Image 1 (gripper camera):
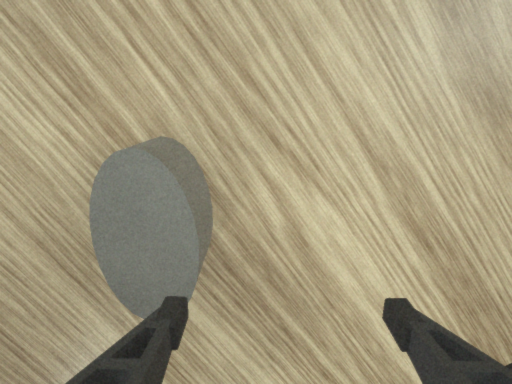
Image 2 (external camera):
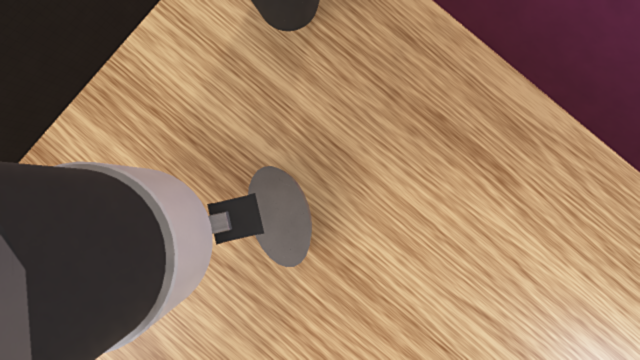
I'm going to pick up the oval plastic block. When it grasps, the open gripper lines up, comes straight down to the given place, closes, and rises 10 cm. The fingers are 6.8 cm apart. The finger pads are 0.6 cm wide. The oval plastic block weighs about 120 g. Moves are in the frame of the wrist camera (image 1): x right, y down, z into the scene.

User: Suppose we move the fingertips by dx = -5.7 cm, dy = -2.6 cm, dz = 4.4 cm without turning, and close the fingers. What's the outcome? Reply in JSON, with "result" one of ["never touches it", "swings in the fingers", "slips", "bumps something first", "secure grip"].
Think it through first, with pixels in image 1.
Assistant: Open fingertips: (92, 220) and (230, 221)
Their height above the table: 2.8 cm
Way in: clear.
The fingers overlap it by 1.6 cm from their tips.
Width at the pads: 4.6 cm
Once gripped, the pads press on it head-on.
Weight: about 120 g
Center of mass: (160, 223), 0.4 cm horizontally from the middle of where it's gripped
The pads can hold that.
Answer: {"result": "secure grip"}

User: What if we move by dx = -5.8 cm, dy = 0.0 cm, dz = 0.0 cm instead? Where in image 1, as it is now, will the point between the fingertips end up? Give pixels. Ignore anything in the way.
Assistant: (118, 307)

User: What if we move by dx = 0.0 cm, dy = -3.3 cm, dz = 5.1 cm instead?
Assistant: (275, 205)

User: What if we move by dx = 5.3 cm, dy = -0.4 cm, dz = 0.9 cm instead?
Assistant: (423, 288)

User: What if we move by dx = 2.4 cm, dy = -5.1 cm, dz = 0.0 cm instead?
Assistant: (353, 161)

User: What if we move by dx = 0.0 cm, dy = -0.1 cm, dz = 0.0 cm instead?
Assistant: (285, 305)
